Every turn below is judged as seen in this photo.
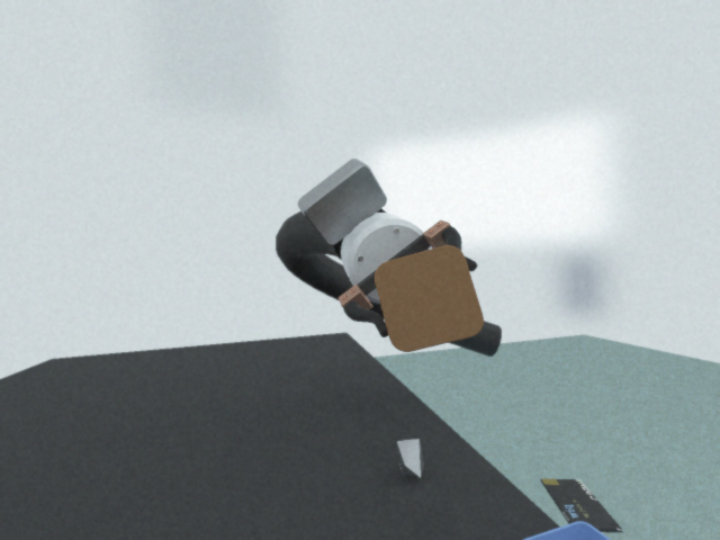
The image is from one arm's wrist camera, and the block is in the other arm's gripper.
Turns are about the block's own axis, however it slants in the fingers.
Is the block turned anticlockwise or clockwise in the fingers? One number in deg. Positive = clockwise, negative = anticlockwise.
23
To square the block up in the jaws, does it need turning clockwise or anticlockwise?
Anticlockwise
